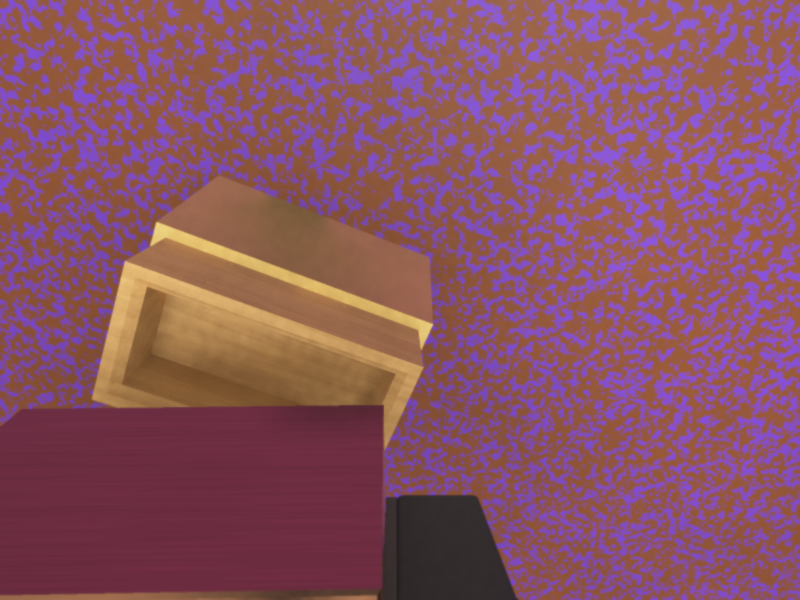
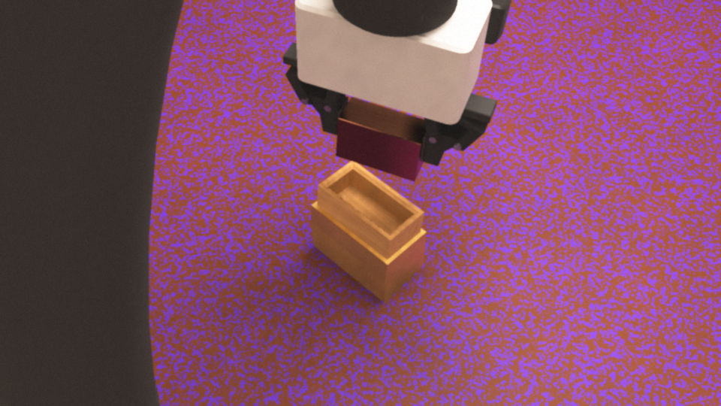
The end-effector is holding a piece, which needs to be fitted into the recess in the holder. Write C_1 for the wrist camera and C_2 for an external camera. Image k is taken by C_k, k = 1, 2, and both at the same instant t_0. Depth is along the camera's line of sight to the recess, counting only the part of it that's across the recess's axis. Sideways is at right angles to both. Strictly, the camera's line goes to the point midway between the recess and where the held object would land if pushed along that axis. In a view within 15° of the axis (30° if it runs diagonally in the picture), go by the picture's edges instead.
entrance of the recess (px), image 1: (256, 383)
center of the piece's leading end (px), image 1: (213, 466)
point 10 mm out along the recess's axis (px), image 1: (245, 407)
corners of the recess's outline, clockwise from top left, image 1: (142, 289), (395, 378), (356, 465), (117, 389)
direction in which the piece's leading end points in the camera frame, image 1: [-0.02, -0.34, 0.94]
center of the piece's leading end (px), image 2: (380, 157)
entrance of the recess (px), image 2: (370, 198)
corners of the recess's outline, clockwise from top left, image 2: (327, 185), (353, 166), (414, 212), (389, 232)
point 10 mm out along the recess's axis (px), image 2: (372, 188)
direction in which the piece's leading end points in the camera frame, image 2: [-0.08, 0.65, 0.76]
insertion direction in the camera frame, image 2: [-0.08, 0.65, 0.76]
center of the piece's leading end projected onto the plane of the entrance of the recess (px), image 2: (376, 194)
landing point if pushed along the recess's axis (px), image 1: (263, 363)
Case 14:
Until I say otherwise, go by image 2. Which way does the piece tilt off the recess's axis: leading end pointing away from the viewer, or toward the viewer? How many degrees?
0°
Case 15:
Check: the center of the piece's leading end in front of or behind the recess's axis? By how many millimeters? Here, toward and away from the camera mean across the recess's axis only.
behind, 4.2 mm
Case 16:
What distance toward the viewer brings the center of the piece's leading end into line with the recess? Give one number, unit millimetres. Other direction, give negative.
+4.2
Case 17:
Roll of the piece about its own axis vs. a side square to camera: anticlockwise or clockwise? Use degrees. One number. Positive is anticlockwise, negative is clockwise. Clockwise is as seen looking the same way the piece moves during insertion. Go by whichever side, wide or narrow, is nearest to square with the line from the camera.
-15
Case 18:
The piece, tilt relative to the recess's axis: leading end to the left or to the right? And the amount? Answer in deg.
0°
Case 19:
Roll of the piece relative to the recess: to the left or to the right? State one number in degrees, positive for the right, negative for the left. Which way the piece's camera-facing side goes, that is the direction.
+22
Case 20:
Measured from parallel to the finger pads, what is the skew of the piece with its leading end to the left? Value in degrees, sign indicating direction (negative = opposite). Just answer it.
+1
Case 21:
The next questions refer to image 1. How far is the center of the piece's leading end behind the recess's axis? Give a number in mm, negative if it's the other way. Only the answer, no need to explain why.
-5.1
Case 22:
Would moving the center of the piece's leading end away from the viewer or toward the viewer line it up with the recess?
away
